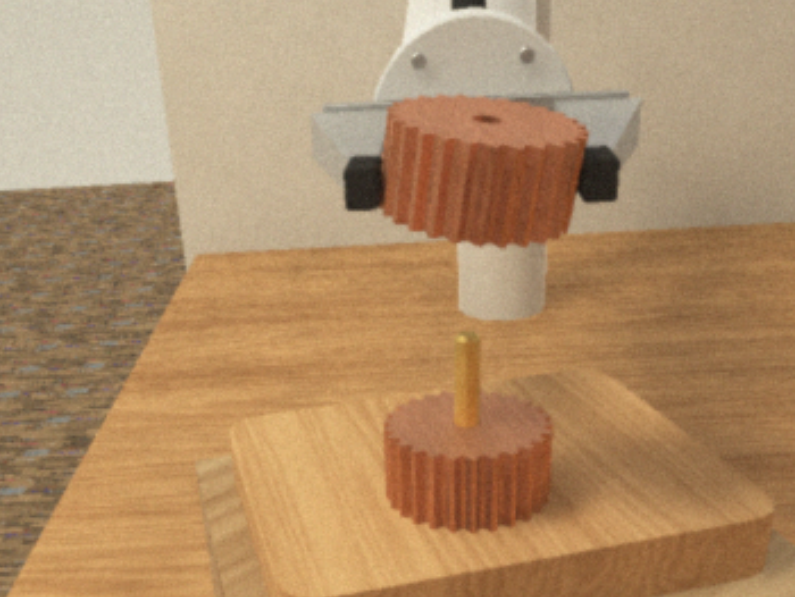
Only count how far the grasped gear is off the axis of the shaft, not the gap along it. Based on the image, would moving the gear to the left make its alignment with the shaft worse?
No
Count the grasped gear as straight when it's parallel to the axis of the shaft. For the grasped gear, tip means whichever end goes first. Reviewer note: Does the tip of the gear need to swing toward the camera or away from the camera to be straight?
The tip needs to swing 6° toward the camera.
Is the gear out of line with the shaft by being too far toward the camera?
Yes
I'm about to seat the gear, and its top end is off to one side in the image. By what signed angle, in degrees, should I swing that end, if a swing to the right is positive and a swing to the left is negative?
-8°
